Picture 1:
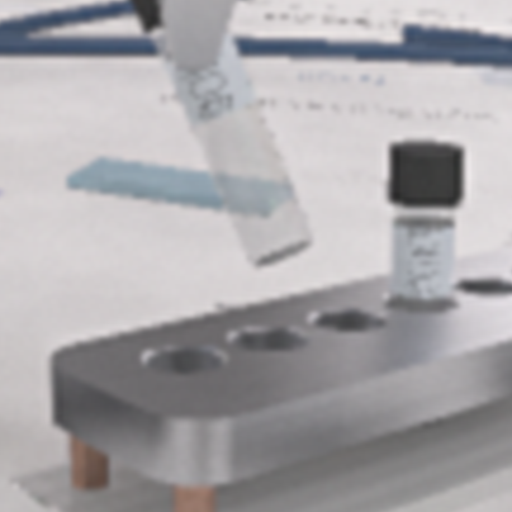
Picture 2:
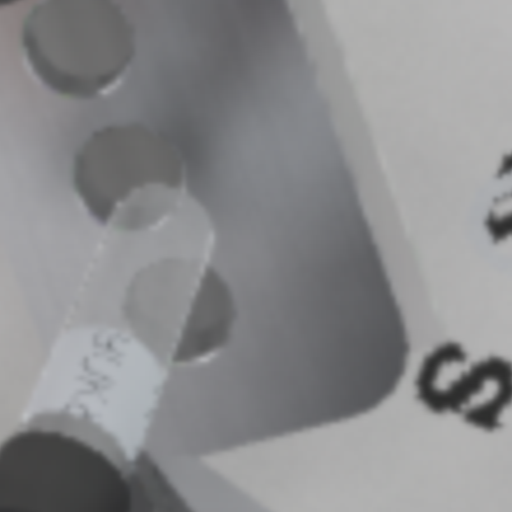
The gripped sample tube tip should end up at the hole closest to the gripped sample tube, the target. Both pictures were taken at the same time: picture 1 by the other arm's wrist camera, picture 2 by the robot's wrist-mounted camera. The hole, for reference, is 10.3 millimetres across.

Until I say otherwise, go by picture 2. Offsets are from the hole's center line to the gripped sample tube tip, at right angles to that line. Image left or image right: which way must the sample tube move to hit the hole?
Image left
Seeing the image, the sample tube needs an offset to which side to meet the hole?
The left
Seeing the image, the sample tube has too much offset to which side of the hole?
The right
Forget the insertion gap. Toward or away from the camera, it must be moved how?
Away from the camera
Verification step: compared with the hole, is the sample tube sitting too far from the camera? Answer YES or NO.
NO
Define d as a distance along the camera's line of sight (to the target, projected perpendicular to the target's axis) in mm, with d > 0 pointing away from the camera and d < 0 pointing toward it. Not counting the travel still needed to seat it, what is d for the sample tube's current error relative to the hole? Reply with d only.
-1
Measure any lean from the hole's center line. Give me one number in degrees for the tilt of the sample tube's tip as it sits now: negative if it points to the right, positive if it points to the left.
-6°
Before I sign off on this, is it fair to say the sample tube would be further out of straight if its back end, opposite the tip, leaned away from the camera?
Yes
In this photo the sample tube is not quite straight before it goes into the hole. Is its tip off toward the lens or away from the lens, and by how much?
Toward the lens, 22°
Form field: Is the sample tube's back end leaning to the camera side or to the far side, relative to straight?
The back end leans 22° to the far side.
